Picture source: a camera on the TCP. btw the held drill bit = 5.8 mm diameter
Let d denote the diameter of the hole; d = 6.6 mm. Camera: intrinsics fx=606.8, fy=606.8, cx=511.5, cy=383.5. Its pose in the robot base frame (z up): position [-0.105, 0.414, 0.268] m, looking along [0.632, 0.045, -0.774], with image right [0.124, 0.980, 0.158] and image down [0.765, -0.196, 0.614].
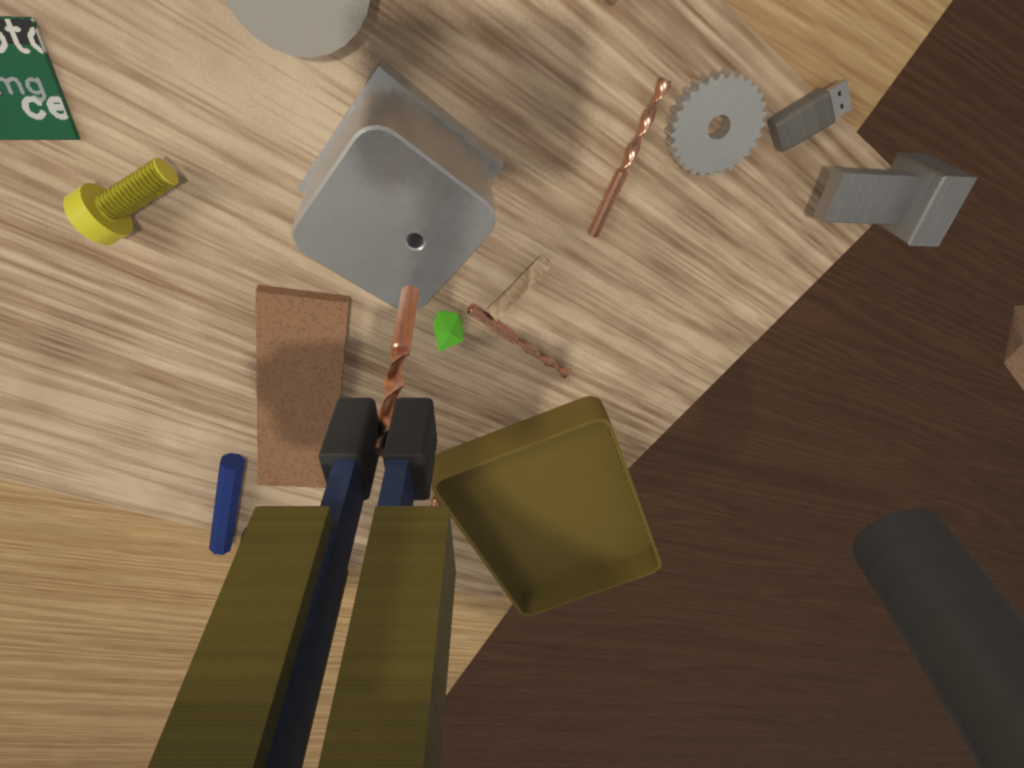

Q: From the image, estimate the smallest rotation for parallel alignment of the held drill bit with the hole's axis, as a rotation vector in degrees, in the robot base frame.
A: [-3, 3, 0]
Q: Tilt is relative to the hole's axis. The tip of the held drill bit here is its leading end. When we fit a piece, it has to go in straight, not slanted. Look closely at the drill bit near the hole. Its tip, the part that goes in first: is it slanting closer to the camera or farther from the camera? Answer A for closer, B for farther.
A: B
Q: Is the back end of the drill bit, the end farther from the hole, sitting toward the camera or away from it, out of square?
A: Toward the camera
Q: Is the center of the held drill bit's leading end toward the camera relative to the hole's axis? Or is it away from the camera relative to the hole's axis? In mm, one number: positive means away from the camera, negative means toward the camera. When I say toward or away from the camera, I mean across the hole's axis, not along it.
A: -3
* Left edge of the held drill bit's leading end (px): (403, 291)
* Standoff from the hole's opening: 38 mm
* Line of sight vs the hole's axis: 30.1°
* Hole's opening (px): (415, 241)
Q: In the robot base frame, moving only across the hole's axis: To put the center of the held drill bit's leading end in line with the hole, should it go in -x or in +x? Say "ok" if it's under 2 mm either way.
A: +x
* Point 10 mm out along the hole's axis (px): (414, 255)
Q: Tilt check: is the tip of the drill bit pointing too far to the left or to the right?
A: right
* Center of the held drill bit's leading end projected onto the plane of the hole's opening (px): (413, 234)
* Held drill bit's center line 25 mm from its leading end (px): (402, 336)
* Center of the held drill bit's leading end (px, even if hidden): (410, 291)
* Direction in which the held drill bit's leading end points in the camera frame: [-0.03, -0.65, 0.76]
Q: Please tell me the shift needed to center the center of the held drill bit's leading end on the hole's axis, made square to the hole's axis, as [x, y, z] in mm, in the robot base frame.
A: [3.1, -0.2, -0.2]
